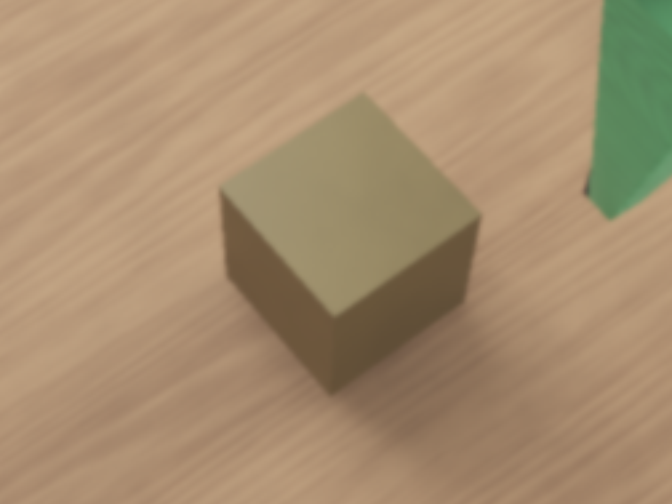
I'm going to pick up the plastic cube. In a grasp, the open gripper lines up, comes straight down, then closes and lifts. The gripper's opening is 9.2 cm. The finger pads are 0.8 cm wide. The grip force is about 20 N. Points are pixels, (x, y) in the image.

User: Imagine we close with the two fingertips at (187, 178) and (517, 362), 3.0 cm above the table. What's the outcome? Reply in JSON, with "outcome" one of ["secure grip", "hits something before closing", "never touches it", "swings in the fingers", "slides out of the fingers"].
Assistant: {"outcome": "secure grip"}
